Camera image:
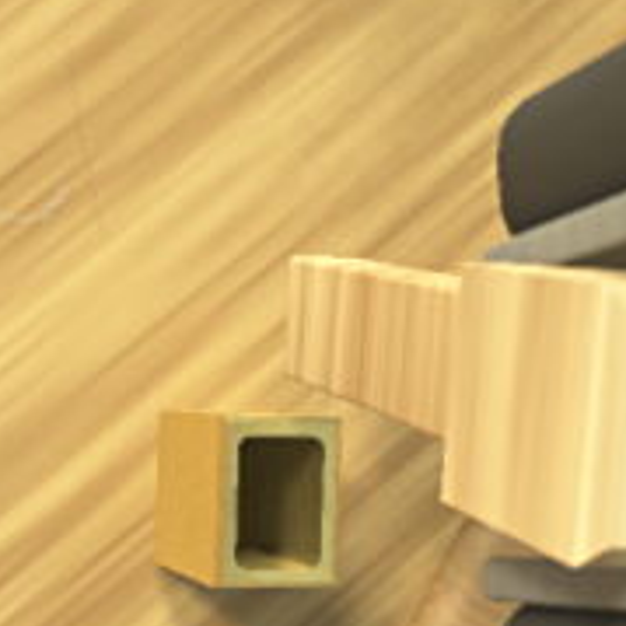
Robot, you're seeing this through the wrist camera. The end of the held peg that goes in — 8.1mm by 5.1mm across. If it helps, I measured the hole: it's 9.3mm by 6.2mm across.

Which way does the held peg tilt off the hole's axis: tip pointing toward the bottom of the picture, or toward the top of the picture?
Up
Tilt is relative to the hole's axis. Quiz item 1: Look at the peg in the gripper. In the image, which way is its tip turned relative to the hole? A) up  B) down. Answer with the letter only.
A
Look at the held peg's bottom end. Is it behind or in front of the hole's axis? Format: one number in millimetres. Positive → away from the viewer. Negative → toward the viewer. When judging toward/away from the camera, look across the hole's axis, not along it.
+2.0
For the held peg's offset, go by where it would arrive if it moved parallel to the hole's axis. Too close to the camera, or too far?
Too far.
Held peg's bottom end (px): (322, 317)
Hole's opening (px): (279, 502)
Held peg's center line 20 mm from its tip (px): (432, 349)
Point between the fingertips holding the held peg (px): (543, 425)
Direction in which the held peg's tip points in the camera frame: [-0.26, -0.21, 0.94]
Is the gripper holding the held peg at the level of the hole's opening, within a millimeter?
Yes
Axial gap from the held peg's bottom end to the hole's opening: 0.7 mm
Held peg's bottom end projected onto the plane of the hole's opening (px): (319, 318)
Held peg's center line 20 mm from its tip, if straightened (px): (435, 306)
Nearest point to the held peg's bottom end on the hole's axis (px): (282, 503)
